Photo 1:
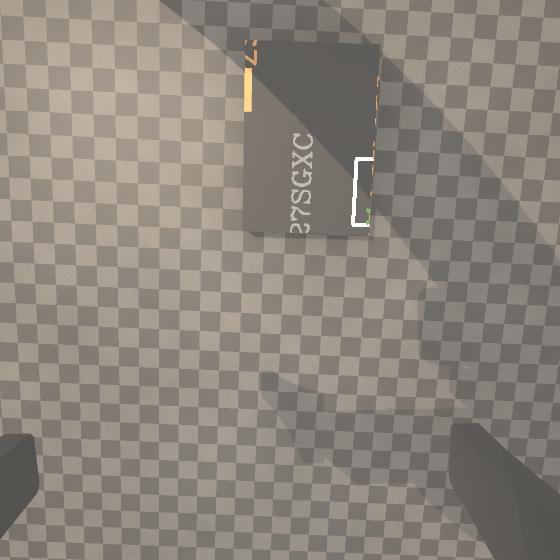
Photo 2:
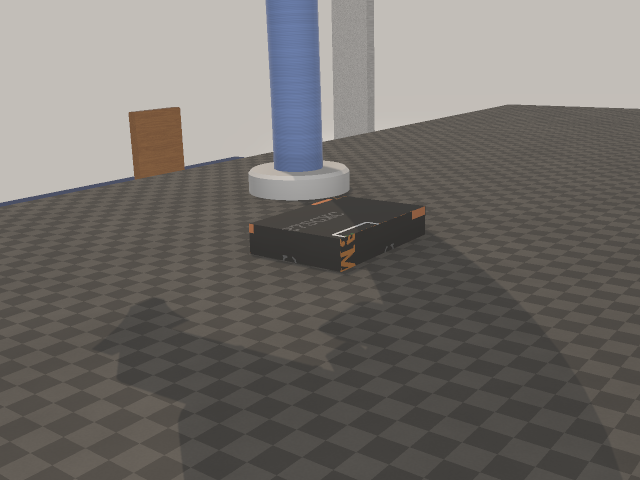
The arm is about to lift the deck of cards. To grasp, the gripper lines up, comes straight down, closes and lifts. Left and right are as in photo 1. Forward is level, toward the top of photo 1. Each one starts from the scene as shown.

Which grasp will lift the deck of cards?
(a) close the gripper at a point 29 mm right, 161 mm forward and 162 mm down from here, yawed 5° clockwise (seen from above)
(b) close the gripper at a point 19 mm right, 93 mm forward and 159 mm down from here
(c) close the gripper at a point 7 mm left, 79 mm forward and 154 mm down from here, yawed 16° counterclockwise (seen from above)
(b)
